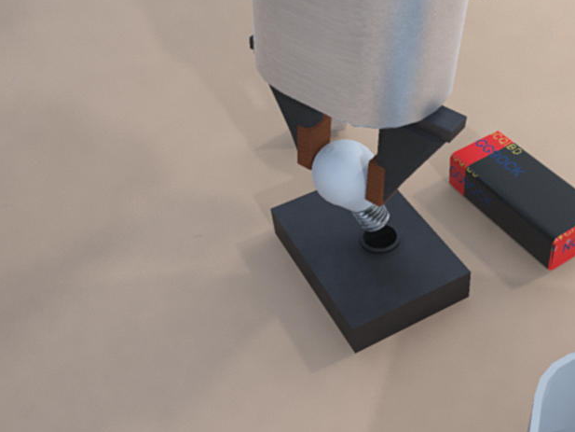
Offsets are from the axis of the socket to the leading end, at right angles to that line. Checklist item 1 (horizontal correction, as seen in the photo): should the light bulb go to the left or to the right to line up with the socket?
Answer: Right
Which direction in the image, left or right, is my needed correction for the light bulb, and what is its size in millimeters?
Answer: Right, 1.4 mm
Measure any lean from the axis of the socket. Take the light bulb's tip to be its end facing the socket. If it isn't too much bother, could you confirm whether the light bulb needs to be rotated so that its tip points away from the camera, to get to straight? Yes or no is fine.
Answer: Yes
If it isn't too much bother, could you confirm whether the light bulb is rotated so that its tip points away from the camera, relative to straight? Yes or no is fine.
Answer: No
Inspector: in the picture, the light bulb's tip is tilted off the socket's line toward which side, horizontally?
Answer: Right
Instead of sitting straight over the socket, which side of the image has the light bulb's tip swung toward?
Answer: Right
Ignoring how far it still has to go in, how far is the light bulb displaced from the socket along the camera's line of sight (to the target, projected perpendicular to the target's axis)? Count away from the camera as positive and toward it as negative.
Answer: +3.9 mm
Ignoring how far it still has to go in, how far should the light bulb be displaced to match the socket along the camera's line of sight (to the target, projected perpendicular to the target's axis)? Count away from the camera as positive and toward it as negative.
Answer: -3.9 mm
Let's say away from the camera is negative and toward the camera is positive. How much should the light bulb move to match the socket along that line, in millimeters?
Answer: +3.9 mm
